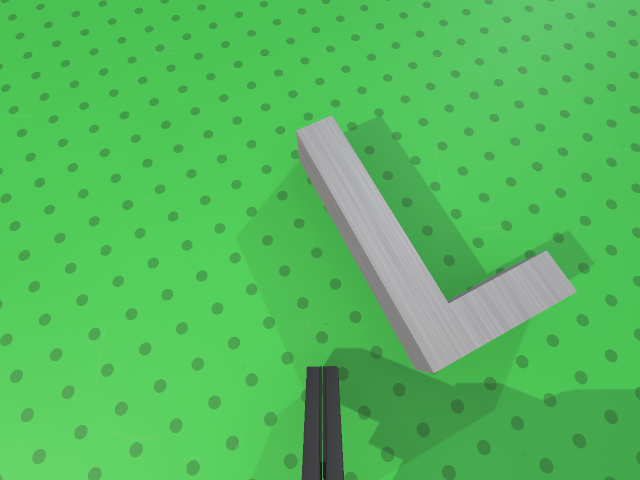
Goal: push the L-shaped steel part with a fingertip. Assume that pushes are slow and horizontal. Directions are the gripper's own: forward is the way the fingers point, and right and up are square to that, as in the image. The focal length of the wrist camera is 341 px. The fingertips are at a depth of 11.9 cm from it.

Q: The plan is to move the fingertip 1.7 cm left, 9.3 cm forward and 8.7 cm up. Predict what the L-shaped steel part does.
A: It slides along with almost no turn.
